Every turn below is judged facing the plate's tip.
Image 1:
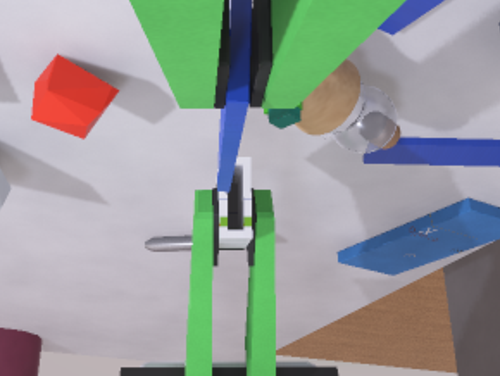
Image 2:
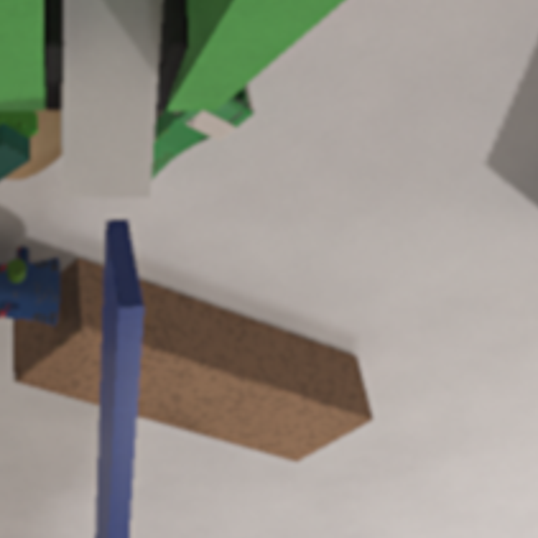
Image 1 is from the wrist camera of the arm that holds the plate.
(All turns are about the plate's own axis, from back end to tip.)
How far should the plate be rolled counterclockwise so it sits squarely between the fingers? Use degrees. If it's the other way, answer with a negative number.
-3
